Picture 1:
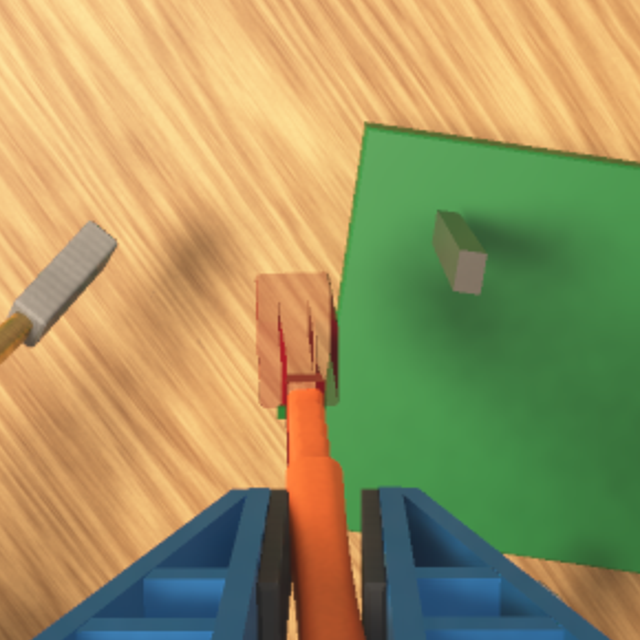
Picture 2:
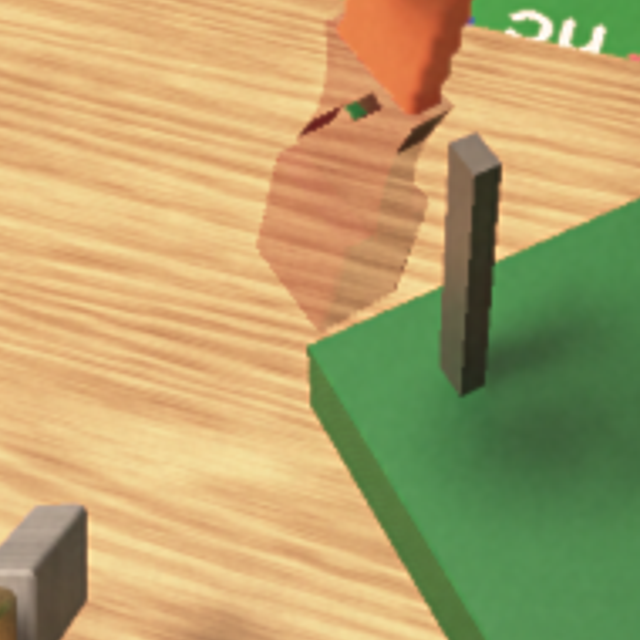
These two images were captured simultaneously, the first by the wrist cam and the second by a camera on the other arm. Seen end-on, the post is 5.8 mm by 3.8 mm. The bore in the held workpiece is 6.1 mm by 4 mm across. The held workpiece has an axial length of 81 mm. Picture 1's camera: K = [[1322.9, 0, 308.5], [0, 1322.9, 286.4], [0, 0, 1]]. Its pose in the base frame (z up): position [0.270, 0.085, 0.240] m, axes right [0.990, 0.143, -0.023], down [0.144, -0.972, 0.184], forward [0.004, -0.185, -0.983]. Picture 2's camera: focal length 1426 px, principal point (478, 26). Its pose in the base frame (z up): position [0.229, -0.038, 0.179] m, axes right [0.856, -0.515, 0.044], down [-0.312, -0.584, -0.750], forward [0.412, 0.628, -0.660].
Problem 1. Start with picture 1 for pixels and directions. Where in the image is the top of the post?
(470, 272)
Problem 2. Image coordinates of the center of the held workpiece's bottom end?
(292, 312)
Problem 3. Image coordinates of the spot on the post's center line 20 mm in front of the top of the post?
(485, 300)
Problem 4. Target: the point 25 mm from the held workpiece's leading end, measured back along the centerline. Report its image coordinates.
(302, 397)
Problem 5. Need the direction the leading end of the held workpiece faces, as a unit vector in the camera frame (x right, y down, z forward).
[-0.06, -0.39, 0.92]
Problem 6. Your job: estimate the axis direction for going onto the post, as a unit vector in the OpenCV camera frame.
[0.02, -0.18, 0.98]
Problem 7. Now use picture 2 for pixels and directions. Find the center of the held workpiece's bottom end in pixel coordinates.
(325, 268)
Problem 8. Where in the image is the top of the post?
(475, 152)
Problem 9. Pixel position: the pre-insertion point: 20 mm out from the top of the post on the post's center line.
(483, 22)
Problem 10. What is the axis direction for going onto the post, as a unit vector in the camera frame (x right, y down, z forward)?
[-0.04, 0.75, 0.66]
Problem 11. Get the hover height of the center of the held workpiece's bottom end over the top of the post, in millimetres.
2.5
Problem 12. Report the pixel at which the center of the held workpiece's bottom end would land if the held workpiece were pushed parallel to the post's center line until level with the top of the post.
(326, 283)
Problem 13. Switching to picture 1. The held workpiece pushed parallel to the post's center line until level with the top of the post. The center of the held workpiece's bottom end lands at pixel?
(293, 309)
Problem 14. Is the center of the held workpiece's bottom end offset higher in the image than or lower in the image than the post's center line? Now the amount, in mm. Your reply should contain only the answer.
5.3 mm lower
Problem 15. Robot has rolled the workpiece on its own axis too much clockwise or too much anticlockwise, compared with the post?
anticlockwise
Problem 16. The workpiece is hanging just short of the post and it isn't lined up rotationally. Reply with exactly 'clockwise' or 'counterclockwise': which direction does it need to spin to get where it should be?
clockwise
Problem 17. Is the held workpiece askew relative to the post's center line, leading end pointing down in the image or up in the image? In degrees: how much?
12 degrees up
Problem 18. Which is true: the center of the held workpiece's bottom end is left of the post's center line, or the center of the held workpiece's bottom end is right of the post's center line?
Left
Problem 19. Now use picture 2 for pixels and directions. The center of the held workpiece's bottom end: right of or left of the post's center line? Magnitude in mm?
16.1 mm left
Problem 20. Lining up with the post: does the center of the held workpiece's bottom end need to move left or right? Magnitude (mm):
16.1 mm right
